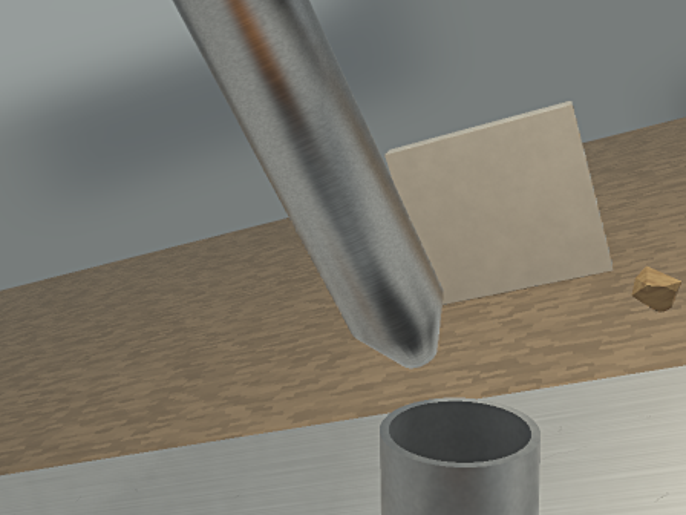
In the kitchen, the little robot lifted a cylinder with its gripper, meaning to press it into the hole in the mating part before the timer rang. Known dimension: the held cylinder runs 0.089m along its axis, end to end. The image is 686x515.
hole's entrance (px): [459, 429]
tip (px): [418, 354]
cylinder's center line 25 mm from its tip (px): [356, 230]
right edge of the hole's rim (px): [530, 430]
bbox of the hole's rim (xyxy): [388, 401, 531, 462]
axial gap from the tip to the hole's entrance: 5.8 mm
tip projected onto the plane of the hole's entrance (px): [419, 388]
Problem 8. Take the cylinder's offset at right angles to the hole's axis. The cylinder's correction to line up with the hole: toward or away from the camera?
Toward
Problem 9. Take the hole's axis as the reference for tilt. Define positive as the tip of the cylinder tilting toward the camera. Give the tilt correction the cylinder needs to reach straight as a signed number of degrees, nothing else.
18
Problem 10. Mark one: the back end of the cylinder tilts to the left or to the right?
left
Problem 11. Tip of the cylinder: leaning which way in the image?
Right
